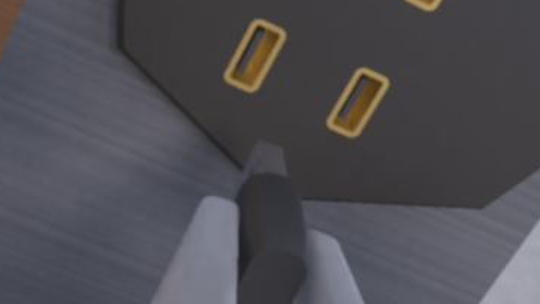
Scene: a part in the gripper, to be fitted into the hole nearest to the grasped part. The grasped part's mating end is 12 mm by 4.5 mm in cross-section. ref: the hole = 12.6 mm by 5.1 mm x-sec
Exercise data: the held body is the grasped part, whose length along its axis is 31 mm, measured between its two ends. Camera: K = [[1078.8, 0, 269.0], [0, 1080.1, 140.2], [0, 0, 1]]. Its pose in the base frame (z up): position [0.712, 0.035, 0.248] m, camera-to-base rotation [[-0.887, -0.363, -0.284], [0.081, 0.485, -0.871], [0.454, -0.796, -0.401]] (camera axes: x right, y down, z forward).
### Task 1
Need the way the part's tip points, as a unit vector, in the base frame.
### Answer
[-0.01, -1.00, 0.01]

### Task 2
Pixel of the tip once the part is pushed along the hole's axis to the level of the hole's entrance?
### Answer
(252, 76)

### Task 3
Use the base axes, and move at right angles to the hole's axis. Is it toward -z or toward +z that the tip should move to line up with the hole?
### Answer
+z

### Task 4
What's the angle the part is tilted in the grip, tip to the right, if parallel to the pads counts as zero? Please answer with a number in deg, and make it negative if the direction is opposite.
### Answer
-5

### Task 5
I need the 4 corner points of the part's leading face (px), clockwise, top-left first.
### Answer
(257, 138), (282, 146), (255, 205), (230, 197)

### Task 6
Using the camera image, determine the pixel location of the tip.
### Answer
(256, 172)

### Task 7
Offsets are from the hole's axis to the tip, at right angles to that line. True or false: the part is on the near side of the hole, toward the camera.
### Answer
False

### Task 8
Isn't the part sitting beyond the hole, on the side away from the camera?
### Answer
Yes

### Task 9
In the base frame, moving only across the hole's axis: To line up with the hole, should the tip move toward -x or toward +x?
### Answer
+x

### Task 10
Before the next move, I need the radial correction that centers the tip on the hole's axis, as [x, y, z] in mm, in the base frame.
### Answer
[1.5, -0.1, 4.1]

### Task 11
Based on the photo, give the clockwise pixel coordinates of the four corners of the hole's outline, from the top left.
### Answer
(257, 23), (281, 34), (252, 87), (229, 77)

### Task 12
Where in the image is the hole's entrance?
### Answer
(254, 56)

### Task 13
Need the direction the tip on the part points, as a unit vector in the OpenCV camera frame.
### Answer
[-0.07, -0.49, 0.87]

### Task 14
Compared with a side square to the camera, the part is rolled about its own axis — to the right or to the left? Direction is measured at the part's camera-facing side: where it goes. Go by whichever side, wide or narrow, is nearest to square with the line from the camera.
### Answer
right

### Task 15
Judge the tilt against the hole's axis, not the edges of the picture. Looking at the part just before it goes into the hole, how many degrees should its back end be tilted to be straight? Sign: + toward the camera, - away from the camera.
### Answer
+2°

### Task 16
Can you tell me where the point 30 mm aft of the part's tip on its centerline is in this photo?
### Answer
(268, 281)

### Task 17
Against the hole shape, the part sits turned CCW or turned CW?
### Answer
CCW

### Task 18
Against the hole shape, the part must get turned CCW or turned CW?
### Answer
CW

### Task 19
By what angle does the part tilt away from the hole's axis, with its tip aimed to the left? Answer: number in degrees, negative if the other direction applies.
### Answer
2

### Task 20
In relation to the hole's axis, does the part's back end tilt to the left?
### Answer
no

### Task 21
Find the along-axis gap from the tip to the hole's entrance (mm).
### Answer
38.6 mm
